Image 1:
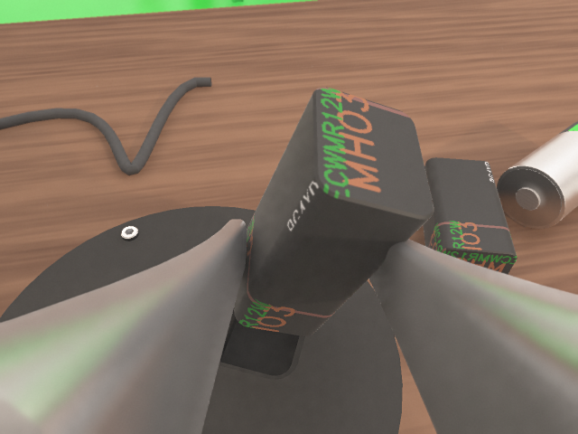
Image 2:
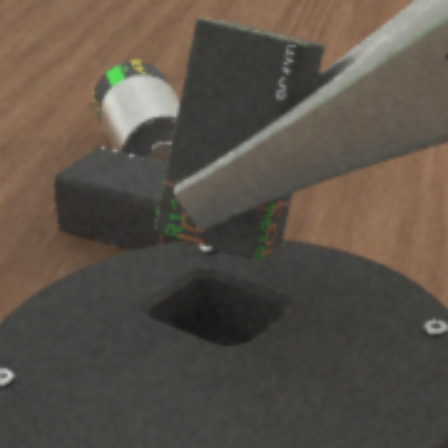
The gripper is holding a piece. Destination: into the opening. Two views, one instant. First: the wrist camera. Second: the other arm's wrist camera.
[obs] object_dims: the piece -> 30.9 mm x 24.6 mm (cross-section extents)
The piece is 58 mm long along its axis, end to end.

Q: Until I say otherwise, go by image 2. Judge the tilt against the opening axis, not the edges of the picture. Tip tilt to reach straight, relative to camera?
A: 16° away from the camera.

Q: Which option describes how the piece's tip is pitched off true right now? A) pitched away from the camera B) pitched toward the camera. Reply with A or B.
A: B

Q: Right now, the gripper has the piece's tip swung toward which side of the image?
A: Left

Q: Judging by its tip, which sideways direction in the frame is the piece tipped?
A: Left

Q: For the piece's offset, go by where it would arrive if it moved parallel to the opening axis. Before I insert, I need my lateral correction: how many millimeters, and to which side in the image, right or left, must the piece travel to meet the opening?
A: 1 mm, left

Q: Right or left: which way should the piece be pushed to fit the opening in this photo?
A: It should be pushed to the left.

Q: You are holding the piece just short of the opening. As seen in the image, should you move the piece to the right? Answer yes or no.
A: No

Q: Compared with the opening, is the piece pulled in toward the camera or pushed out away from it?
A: Pushed out
